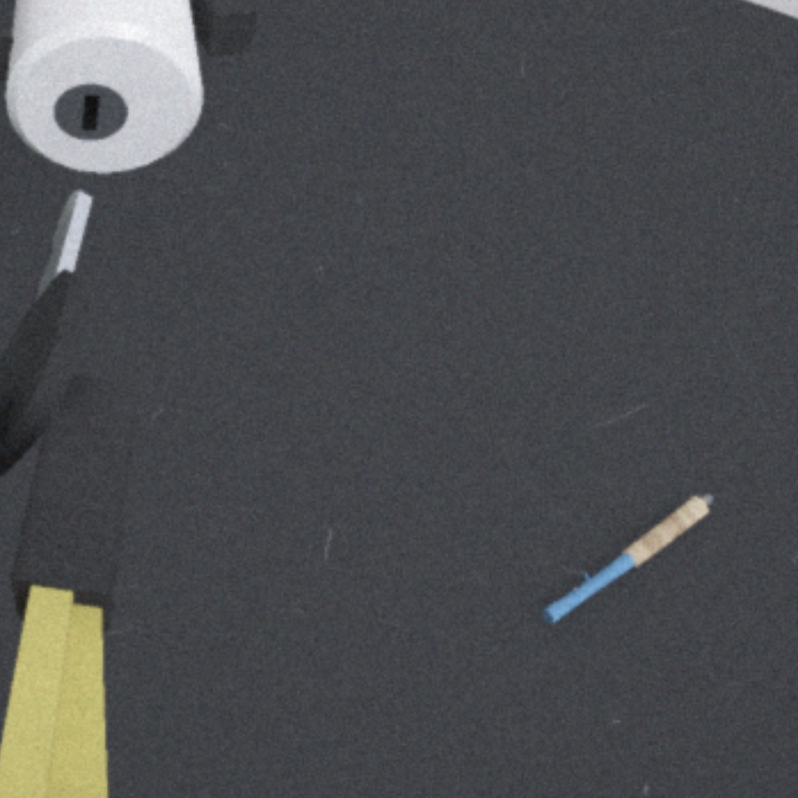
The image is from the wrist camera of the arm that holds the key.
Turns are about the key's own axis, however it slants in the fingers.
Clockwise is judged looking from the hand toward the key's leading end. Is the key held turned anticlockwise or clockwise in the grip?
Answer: Clockwise
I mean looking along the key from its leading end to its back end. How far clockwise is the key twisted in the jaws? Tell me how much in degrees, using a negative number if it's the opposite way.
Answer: -27
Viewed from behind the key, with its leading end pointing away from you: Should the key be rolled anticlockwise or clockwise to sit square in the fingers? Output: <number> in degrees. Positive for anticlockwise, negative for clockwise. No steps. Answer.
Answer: 27
